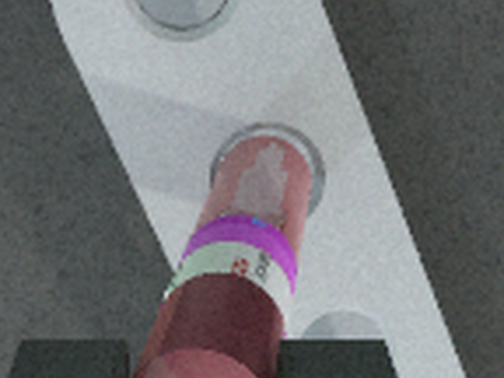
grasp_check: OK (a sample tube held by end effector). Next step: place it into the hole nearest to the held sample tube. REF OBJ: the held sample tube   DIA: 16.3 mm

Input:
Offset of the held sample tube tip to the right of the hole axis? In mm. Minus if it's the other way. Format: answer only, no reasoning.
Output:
0
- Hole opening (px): [267, 180]
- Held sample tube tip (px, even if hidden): [264, 180]
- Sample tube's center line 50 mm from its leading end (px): [236, 278]
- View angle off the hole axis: 16°
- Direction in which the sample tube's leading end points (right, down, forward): [0.12, -0.44, 0.89]
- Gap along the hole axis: 2 mm
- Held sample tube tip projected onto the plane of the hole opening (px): [264, 176]
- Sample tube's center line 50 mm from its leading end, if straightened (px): [280, 276]
